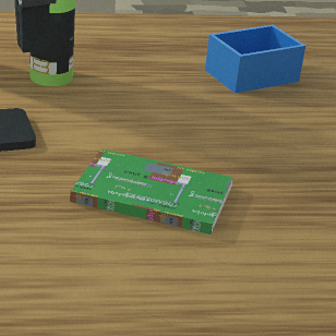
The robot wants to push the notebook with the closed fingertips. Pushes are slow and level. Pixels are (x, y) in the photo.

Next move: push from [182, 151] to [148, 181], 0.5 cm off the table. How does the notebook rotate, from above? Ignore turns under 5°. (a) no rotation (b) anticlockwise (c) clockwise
b
